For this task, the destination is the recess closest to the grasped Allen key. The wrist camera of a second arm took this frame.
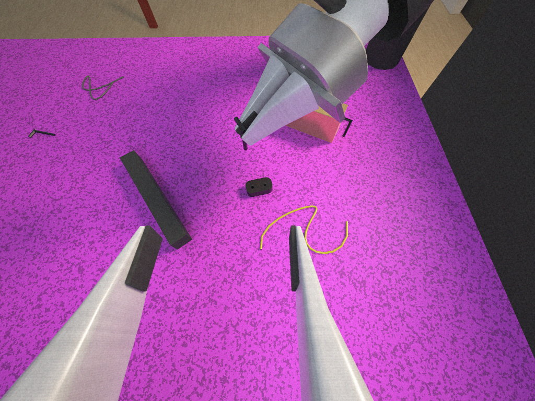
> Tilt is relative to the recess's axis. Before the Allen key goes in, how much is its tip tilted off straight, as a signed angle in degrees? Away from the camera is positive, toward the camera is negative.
+12°
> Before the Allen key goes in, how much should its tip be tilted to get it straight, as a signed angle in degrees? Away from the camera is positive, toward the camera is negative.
-12°
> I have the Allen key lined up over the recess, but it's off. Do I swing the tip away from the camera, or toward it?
Toward the camera.
